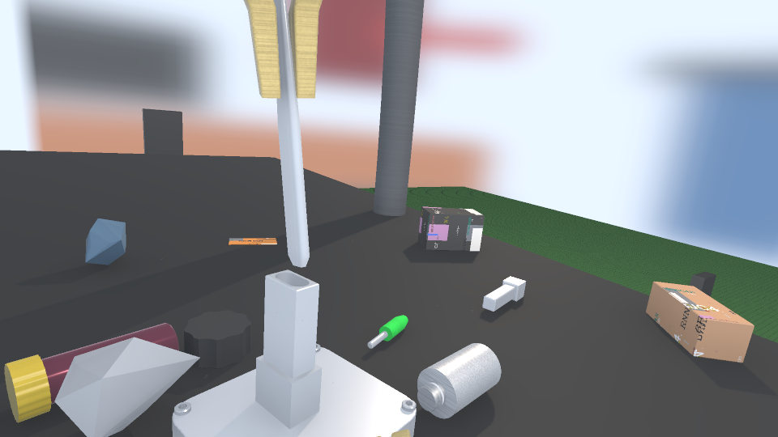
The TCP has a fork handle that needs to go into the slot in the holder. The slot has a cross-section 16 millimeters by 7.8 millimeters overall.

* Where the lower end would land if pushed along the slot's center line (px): [298, 277]
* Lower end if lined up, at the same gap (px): [292, 267]
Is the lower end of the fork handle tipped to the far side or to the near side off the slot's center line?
Near side
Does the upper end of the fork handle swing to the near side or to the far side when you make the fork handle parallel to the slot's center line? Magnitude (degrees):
Near side, 8.3 deg
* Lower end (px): [299, 265]
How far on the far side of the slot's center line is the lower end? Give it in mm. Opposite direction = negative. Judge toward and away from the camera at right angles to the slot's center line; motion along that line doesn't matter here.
1.6
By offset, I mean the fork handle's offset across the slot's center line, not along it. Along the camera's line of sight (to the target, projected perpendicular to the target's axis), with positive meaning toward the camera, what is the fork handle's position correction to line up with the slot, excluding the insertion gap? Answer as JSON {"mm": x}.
{"mm": 1.6}
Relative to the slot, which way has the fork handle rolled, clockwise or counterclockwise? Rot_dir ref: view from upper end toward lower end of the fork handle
Clockwise
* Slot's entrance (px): [292, 279]
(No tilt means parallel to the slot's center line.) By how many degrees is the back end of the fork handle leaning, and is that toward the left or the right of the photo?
6.5°, toward the left.
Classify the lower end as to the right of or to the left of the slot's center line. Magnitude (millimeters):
Right, 2.5 mm
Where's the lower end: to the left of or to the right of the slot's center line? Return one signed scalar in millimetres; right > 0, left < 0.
2.5
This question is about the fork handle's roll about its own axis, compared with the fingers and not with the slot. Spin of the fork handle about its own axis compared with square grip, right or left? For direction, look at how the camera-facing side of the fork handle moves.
Right
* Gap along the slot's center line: 5.0 mm
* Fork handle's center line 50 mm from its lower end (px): [289, 134]
